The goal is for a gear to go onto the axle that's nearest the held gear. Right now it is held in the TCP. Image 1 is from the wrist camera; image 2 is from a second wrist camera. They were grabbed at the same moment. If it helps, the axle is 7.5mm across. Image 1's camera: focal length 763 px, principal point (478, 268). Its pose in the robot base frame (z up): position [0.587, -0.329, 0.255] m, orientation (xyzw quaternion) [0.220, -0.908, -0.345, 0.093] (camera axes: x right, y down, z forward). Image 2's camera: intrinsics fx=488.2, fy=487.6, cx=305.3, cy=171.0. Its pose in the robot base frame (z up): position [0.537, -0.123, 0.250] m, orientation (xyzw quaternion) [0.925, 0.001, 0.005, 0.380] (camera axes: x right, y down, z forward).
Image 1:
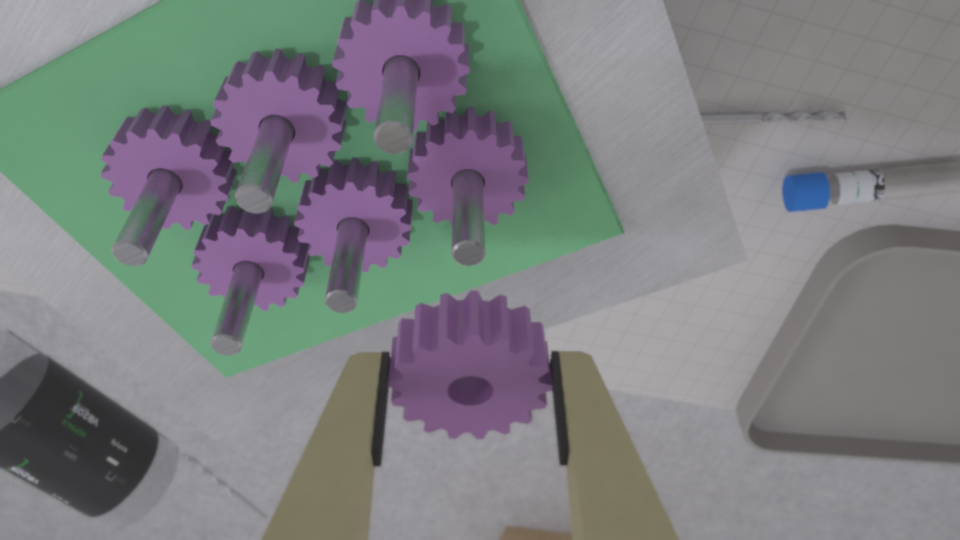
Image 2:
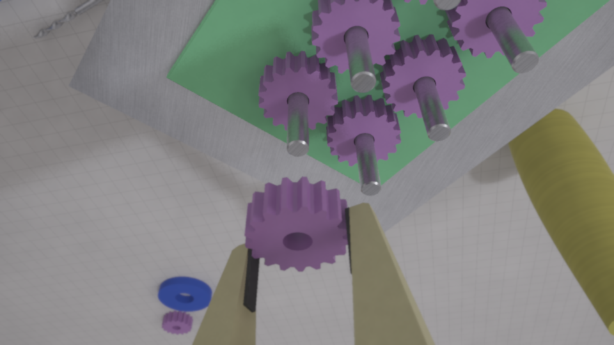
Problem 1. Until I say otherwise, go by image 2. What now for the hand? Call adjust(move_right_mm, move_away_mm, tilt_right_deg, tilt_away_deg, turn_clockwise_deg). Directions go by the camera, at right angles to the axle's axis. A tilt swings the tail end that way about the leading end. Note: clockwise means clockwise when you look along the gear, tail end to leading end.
adjust(-0.1, -0.2, 0, 0, 0)
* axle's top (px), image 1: (468, 254)
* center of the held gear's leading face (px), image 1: (469, 346)
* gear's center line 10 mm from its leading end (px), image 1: (470, 387)
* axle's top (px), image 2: (297, 149)
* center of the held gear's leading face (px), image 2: (297, 211)
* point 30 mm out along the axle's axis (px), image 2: (297, 219)
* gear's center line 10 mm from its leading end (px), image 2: (297, 239)
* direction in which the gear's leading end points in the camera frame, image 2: [-0.01, -0.70, 0.71]
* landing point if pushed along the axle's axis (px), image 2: (298, 150)
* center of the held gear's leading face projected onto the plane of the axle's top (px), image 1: (468, 254)
